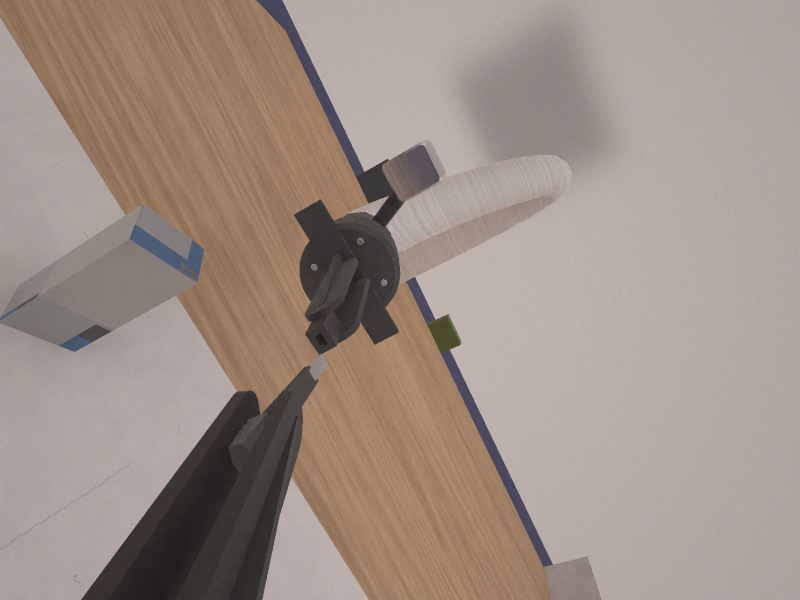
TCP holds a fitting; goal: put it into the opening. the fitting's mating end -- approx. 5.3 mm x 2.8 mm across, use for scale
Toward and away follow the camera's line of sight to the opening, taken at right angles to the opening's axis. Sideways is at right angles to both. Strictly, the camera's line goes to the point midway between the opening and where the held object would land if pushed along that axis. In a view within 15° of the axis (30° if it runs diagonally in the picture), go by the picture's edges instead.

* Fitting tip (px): [322, 359]
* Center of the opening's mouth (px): [321, 340]
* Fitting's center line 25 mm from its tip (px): [296, 393]
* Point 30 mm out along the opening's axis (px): [307, 372]
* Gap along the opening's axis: 16.7 mm
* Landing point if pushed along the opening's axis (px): [328, 343]
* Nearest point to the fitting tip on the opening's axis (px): [314, 356]
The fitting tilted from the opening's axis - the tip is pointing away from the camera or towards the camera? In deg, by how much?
6 deg towards
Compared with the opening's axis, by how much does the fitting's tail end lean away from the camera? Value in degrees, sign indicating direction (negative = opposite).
6
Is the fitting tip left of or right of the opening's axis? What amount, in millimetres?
3.5 mm right
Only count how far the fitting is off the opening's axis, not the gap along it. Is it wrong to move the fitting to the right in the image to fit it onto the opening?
Yes
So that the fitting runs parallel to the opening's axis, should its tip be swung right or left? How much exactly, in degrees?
10 deg left
